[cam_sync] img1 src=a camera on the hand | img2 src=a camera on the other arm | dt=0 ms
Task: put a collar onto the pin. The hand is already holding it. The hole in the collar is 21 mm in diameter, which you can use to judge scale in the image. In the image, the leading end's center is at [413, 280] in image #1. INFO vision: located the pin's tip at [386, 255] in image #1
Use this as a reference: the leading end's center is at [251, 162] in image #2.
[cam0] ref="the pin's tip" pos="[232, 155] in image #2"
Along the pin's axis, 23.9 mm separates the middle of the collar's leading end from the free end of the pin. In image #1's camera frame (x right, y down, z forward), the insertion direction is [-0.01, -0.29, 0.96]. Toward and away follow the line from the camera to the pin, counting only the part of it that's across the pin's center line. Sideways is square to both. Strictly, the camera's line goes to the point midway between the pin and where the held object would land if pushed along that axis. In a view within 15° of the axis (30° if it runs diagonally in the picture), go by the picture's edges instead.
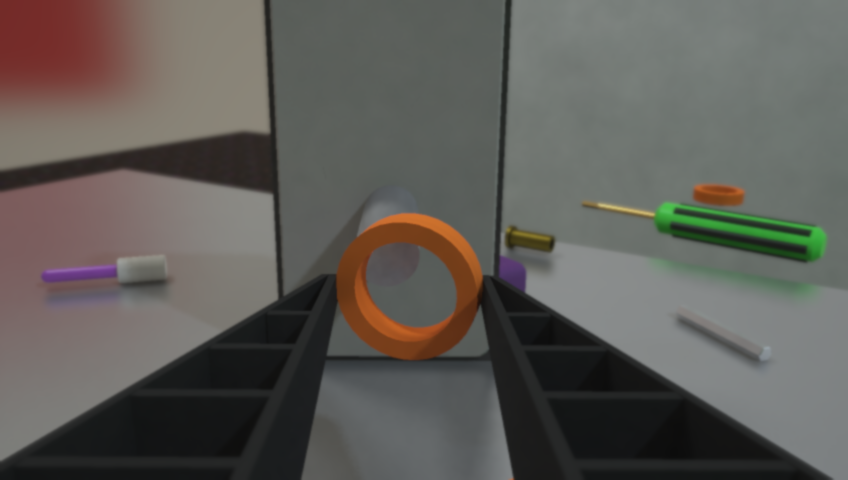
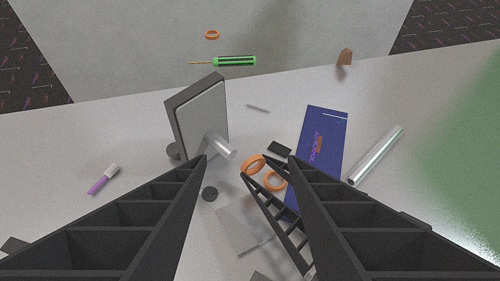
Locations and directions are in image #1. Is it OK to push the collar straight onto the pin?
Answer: No. Tilt the collar's tail end 15 degrees right, pivoting on its leading end. Move the collar 6.4 mm left and 2.5 mm to the far side. Then slide it straight on.

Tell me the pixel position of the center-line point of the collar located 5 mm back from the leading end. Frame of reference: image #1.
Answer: [407, 289]

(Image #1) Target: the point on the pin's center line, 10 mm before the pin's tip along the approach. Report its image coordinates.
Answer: [384, 268]

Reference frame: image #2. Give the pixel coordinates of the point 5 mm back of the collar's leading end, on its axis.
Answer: [253, 166]

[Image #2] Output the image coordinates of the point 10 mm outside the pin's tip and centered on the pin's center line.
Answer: [238, 160]

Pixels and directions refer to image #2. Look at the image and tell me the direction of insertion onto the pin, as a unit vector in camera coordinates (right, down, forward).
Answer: [-0.72, -0.55, 0.42]

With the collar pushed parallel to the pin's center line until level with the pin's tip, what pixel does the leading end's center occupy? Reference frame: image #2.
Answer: [236, 150]

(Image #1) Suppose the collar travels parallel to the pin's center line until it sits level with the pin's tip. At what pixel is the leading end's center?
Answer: [413, 246]
